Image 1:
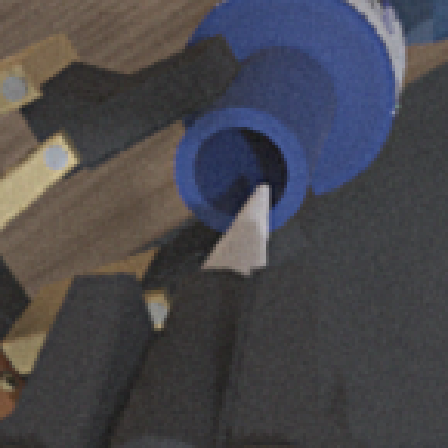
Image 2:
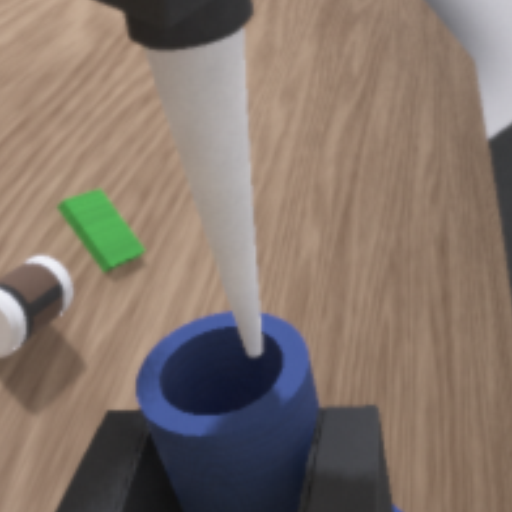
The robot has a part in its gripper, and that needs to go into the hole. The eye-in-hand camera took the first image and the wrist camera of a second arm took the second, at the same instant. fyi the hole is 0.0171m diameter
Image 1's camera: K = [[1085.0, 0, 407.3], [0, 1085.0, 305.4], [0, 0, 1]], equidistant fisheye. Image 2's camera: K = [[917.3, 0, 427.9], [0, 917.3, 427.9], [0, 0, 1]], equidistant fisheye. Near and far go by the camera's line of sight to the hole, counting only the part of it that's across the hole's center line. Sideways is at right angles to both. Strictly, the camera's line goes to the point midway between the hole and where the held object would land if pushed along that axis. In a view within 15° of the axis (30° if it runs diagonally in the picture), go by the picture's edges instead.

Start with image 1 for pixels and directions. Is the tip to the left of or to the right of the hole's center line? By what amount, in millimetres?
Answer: Right, 5.0 mm

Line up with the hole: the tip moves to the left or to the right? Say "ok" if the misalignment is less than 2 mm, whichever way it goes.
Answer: Left
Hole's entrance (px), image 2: (220, 368)
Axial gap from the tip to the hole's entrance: 1.0 mm
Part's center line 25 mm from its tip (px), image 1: (242, 249)
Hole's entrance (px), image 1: (240, 172)
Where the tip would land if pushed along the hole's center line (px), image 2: (256, 356)
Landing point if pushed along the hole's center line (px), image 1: (264, 189)

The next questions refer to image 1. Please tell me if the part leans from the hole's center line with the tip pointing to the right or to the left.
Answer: Left

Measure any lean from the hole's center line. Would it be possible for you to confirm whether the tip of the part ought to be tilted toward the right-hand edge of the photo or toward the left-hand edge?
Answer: It ought to be tilted toward the right-hand edge.
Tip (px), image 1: (263, 191)
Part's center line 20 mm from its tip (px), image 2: (228, 224)
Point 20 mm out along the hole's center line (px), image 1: (216, 216)
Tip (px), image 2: (255, 351)
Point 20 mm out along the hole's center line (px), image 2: (185, 247)
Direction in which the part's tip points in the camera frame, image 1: [0.00, -0.45, 0.89]
